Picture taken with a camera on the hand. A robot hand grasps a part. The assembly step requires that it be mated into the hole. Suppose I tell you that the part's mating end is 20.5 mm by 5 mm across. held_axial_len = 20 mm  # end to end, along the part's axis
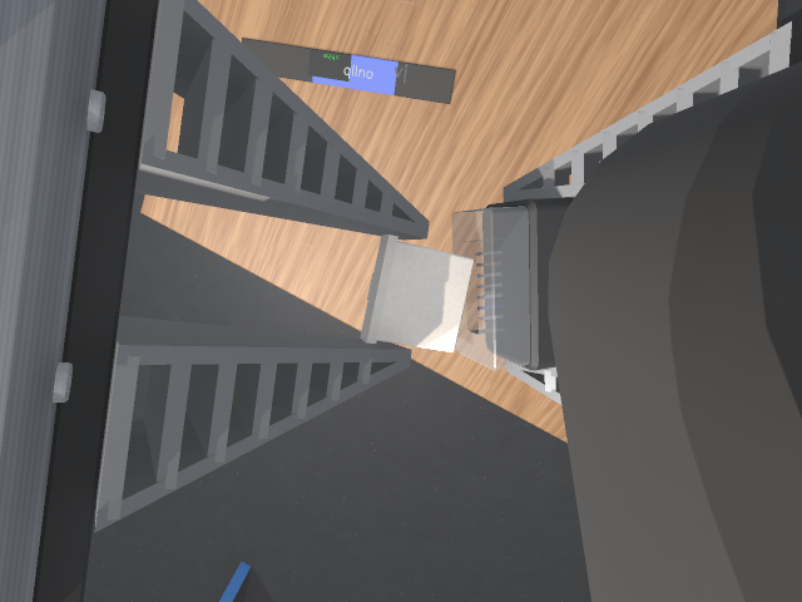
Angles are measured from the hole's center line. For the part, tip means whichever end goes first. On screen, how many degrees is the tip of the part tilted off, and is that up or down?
16°, down

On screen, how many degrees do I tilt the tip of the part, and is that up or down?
16°, up

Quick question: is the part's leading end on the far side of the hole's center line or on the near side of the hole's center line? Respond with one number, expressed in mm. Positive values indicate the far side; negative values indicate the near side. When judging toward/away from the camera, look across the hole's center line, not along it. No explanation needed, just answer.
-3.6

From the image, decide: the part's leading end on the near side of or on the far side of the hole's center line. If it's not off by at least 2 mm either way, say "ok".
Near side

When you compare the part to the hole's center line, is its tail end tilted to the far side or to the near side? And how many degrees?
1° to the near side

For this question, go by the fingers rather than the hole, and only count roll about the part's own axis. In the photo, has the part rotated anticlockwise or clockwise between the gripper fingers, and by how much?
It has rotated 3° clockwise between the fingers.

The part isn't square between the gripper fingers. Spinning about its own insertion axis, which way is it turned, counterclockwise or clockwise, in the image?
clockwise

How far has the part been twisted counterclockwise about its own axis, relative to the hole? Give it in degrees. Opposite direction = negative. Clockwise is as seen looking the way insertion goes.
0

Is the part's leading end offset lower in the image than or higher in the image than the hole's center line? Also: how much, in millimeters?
3.6 mm lower

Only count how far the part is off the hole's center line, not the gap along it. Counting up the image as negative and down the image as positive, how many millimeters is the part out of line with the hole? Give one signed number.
+3.6 mm
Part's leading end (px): [459, 304]
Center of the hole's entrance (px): [471, 287]
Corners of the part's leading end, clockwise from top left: [464, 258], [475, 258], [454, 353], [445, 348]
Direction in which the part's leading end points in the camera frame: [0.93, 0.18, 0.33]
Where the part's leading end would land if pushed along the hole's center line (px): [480, 302]
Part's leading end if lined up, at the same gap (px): [451, 289]
